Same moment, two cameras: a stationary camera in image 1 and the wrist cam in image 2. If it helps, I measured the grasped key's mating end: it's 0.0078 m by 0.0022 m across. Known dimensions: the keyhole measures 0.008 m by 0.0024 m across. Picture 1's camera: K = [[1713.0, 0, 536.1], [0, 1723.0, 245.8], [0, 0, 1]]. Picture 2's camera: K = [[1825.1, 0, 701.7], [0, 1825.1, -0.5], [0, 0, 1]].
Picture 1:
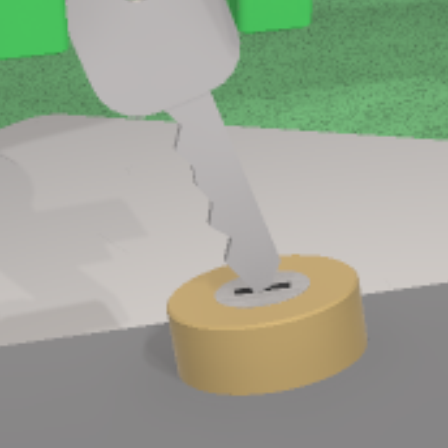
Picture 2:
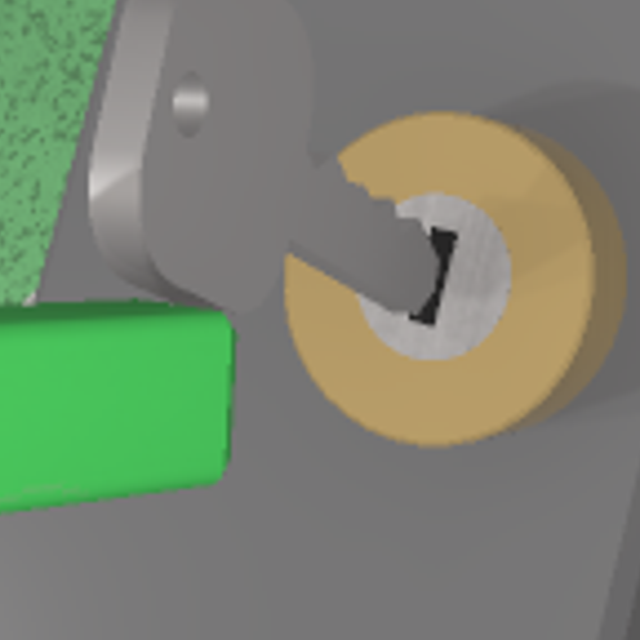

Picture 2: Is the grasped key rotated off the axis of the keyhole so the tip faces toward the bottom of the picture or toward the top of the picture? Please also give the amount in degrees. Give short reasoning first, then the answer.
Tip at (424, 274)
50 mm back along its center line: (135, 83)
If it were straight, that would be at (86, 272)
The difference has a component of 190.3 px toward the top of the picture
At about 17.5 px/mm, that's 190.3 / 17.5 = 10.9 mm
Its rear end leans asin(10.9 / 50) = 13° that way, so its tip points toward the bottom of the picture
So: down, 13°

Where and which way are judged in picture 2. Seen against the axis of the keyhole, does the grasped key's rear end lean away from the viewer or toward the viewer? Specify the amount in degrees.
toward, 2°

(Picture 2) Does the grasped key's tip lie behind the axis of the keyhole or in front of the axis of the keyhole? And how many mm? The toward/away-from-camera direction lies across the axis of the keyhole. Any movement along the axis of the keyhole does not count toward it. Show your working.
Picture 2: tip at (424, 274), keyhole at (433, 276)
Picture 1: tip at (262, 287), keyhole at (262, 288)
Let g be the gap along the axis, d the offset away from picture 2's camera, and s the offset downward in picture 2
s ≈ -0.1 mm
In picture 2 it looks 0.7 mm out along the axis: 0.38 g + 0.93 d = 0.7
In picture 1 it looks 0.2 mm out along the axis: 0.94 g - 0.34 d + 0.06 s = 0.2
Solving: g = 0.4 mm, d = 0.6 mm
So: behind, 0.6 mm

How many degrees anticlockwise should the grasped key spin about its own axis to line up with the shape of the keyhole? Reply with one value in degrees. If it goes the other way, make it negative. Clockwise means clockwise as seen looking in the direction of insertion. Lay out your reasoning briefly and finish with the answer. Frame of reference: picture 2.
Across its tip, its midline runs from (422, 288) to (426, 261)
Matched to the keyhole, that would run from (420, 288) to (429, 261)
So it's rolled about 11° anticlockwise
So: -11
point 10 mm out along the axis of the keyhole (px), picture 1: (251, 223)
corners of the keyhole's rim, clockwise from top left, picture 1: (235, 289), (290, 281), (290, 287), (234, 295)
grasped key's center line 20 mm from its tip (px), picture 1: (208, 162)
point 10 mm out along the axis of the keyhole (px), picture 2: (384, 276)
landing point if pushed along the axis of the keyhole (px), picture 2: (426, 274)
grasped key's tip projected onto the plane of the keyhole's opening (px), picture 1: (262, 290)
